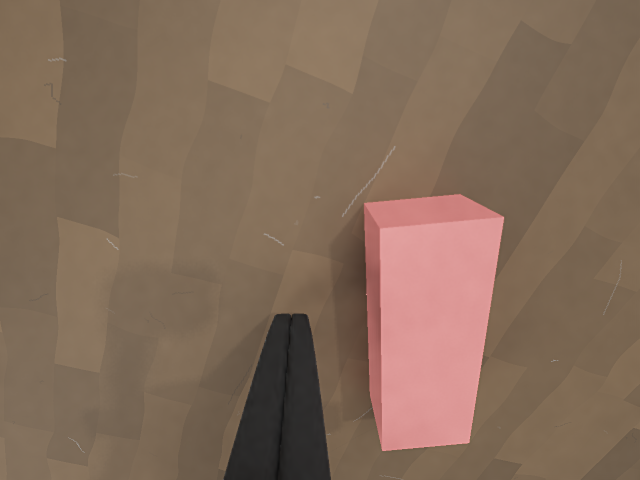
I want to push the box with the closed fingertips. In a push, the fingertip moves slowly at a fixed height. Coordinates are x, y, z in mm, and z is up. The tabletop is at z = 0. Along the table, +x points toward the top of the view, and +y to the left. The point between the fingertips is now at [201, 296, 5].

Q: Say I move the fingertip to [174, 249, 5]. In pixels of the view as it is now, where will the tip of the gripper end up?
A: [401, 367]

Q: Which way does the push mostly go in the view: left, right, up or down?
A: right

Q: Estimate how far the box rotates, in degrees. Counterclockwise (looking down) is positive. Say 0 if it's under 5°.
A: 24
